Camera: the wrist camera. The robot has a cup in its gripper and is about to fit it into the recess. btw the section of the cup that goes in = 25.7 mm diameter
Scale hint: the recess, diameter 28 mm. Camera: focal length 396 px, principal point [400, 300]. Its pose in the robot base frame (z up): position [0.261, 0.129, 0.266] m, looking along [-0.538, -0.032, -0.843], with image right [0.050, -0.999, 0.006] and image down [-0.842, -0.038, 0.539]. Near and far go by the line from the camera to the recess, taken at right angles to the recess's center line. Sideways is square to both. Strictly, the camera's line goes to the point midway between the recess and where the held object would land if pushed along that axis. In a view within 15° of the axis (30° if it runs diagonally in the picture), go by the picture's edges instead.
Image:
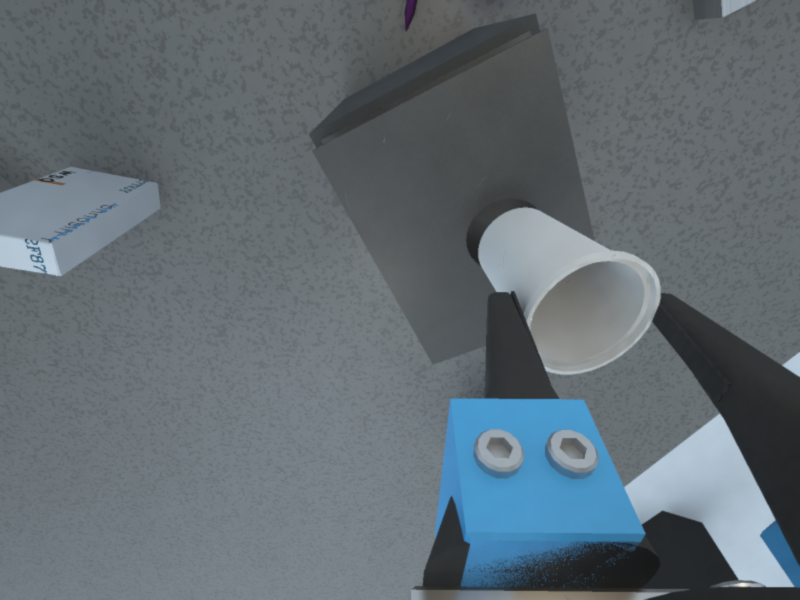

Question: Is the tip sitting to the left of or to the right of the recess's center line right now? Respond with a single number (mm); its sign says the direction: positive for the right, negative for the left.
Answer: 1.5
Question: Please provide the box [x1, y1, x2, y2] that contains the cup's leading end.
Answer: [478, 207, 554, 280]
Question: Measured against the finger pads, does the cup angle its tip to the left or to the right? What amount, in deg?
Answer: 10 degrees left
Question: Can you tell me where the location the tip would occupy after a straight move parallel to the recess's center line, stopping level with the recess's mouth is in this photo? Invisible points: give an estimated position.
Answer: [506, 230]
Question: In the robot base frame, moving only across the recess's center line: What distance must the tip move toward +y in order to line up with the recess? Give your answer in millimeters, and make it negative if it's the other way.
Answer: -0.1
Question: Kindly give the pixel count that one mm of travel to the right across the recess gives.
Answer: 2.9
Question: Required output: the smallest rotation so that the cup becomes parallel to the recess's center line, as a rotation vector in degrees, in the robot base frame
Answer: [-9, -1, 0]
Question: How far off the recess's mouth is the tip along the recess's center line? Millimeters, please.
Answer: 13.5 mm
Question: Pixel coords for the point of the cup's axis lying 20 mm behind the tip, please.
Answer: [546, 275]
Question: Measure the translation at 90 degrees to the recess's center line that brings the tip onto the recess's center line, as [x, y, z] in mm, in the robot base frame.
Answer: [-2.6, -0.1, 0.0]
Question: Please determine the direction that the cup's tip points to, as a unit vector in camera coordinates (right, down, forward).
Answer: [-0.17, -0.52, 0.84]
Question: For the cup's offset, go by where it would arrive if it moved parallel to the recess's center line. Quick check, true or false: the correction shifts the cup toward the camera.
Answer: False
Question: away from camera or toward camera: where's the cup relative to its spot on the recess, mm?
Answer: toward camera, 2.1 mm
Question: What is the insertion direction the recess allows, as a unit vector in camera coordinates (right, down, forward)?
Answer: [-0.01, -0.54, 0.84]
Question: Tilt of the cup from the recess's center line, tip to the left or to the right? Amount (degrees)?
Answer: 8 degrees left
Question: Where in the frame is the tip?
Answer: [516, 246]
